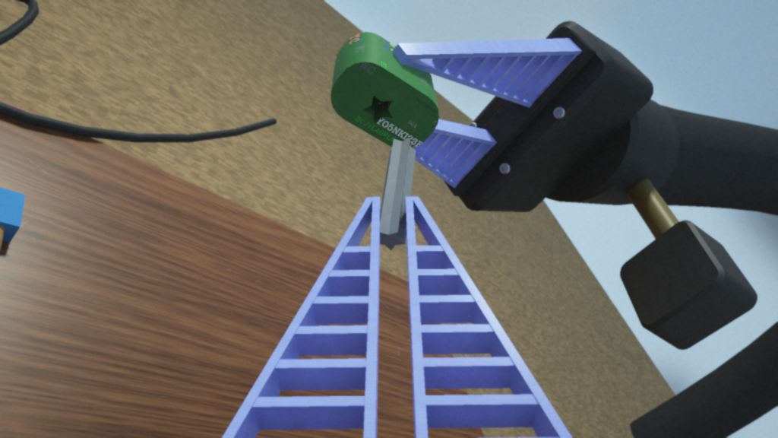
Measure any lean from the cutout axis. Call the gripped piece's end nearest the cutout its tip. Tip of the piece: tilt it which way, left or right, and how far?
8° to the left

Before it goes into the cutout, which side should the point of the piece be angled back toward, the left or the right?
It should be angled back toward the left.

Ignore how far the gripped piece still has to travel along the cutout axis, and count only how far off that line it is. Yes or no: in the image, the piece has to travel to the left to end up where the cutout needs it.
Yes

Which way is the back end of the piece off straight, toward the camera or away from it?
Away from the camera, by 9°.

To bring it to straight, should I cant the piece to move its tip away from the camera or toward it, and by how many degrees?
Tip away from the camera, 9°

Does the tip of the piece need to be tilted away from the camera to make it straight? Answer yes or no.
yes

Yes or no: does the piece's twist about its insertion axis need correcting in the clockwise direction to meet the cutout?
Yes

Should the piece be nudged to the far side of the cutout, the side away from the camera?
No

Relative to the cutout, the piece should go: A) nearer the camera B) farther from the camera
A

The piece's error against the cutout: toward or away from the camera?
Away
